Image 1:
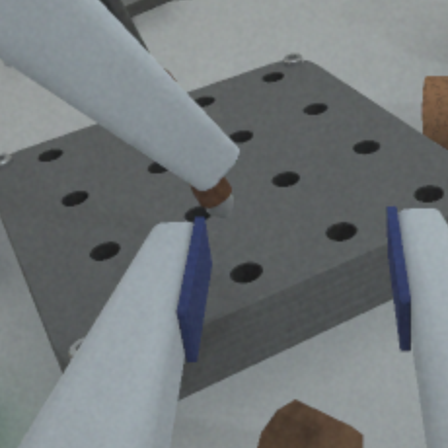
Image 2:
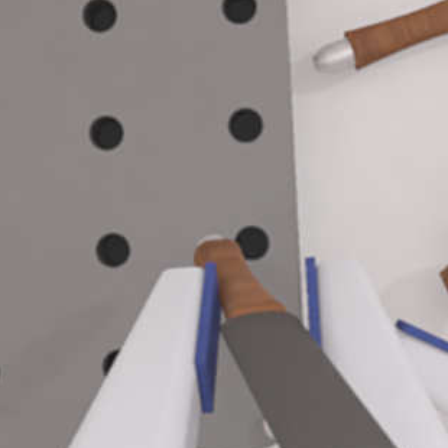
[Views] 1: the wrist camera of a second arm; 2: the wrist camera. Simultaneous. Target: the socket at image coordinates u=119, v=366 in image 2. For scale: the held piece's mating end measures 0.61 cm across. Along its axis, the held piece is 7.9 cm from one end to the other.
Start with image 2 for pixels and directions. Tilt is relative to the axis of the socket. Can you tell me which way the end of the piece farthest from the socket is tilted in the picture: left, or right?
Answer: Right
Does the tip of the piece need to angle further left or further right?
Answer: Further right
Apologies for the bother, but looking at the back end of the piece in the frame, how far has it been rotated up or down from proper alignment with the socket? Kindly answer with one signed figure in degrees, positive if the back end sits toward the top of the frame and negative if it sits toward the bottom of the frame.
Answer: -14°
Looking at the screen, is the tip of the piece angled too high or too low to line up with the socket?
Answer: Too high
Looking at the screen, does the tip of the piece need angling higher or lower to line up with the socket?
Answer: Lower
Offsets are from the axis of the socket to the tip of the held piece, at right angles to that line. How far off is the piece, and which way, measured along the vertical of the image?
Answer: 25 mm toward the top
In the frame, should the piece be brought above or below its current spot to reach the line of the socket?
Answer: Below
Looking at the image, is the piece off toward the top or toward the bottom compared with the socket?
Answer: It's off toward the top of the image.
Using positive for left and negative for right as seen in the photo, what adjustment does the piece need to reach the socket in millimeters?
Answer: +19 mm
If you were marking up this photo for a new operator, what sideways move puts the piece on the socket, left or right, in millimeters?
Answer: Left, 19 mm
